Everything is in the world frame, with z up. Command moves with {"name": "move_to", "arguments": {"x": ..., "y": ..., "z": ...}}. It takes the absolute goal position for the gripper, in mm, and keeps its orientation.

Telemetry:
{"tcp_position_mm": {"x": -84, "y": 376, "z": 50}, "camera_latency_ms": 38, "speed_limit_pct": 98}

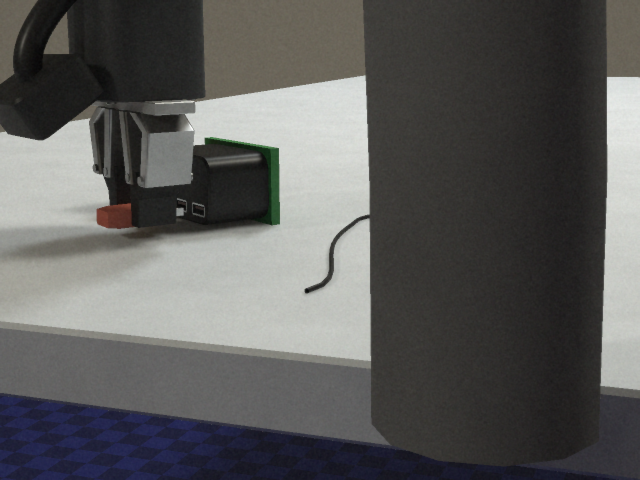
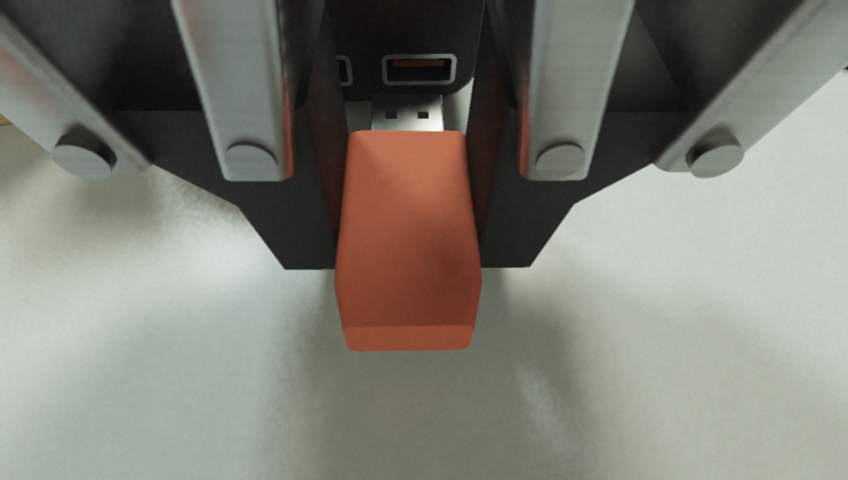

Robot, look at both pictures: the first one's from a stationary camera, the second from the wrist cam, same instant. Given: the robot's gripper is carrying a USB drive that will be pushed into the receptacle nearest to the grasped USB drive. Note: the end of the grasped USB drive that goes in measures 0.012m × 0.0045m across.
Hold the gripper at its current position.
{"name": "move_to", "arguments": {"x": -84, "y": 376, "z": 50}}

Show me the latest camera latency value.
38 ms
